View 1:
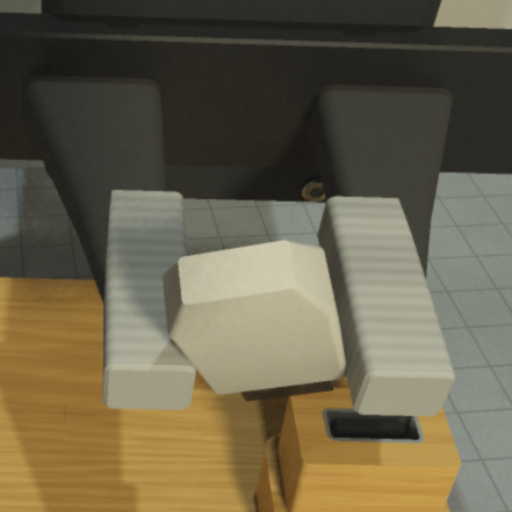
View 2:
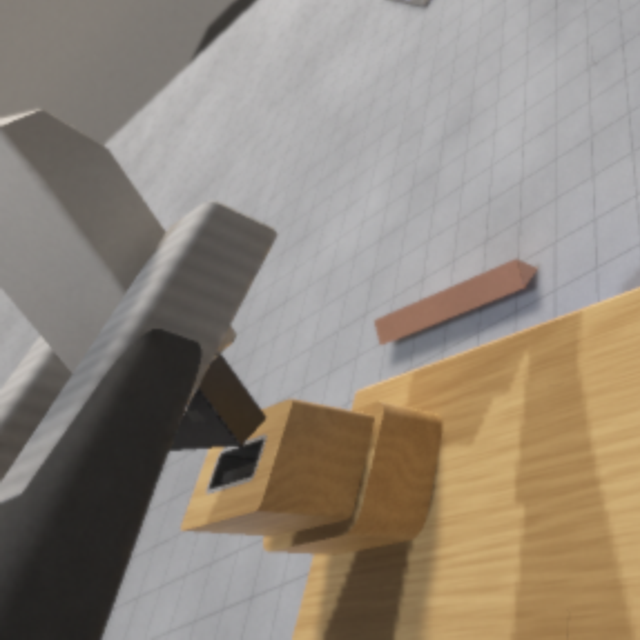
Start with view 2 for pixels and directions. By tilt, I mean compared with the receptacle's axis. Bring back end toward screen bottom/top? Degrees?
Toward screen bottom, 33°
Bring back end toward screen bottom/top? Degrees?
Toward screen bottom, 33°
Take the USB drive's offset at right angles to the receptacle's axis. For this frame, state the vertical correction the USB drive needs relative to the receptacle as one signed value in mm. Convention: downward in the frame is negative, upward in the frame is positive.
-3.1 mm
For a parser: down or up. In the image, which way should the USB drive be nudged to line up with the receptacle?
down
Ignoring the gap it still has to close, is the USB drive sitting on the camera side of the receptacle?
Yes
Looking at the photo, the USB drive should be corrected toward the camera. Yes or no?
No
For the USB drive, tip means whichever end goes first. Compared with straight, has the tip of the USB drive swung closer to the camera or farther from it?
farther
